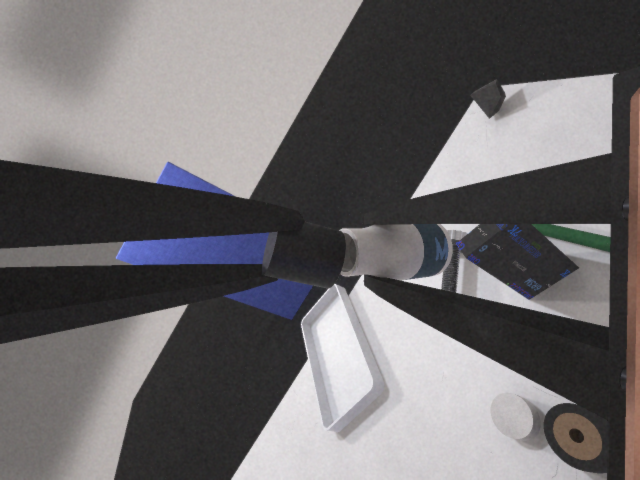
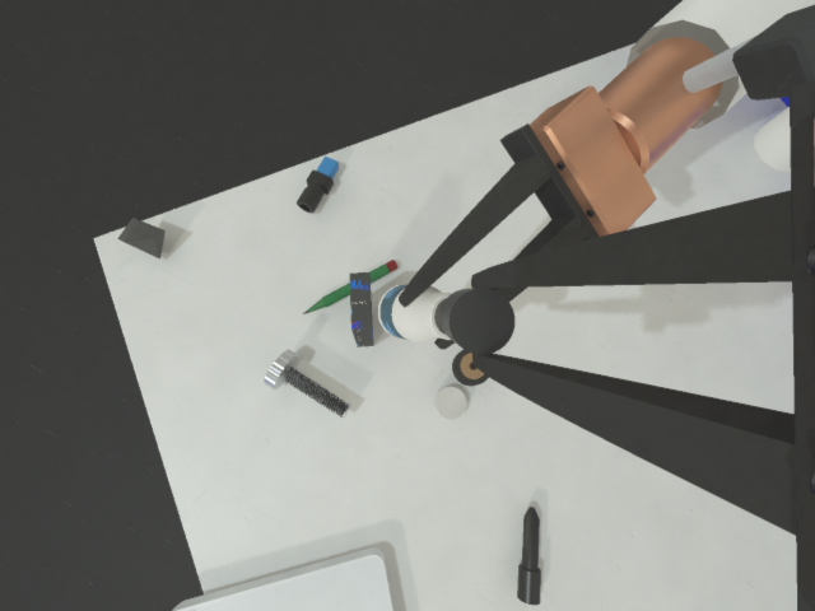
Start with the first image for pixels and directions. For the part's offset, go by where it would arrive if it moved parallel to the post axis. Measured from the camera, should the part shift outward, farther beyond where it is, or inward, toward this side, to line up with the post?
Outward

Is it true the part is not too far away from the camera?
Yes

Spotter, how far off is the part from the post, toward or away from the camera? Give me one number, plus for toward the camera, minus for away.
+2.9 mm

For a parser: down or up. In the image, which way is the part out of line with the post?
down

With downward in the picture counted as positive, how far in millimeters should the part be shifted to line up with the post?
-3.1 mm

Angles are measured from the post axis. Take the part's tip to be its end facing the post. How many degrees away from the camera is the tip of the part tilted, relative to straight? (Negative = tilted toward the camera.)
-14°

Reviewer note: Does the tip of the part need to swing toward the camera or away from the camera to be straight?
The tip needs to swing 14° away from the camera.

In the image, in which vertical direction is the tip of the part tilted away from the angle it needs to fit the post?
Down

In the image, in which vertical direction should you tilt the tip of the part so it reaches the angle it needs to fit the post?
Up
